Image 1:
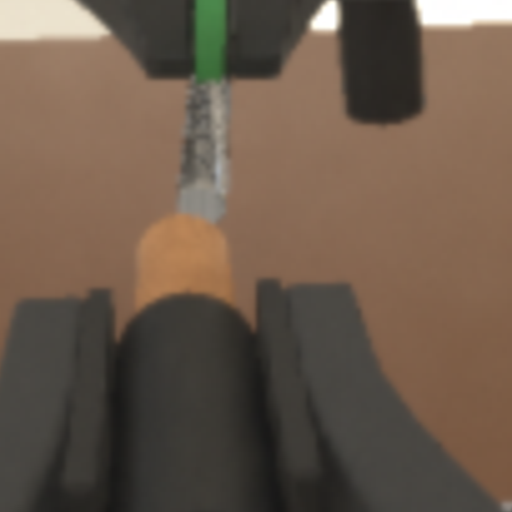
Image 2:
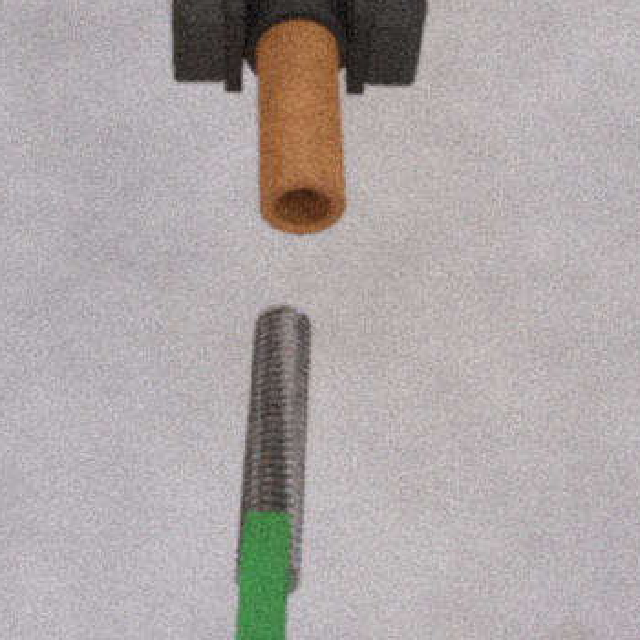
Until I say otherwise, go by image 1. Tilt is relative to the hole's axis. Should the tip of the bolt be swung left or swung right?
It should be swung right.

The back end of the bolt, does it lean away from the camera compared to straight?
No

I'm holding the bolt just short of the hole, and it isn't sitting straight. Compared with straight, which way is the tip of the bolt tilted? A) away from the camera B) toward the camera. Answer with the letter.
A

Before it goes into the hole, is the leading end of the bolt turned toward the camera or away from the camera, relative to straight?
away

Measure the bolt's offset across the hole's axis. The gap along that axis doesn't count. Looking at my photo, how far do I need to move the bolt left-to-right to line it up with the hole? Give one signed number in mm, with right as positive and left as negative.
-2 mm

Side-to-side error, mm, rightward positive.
2 mm
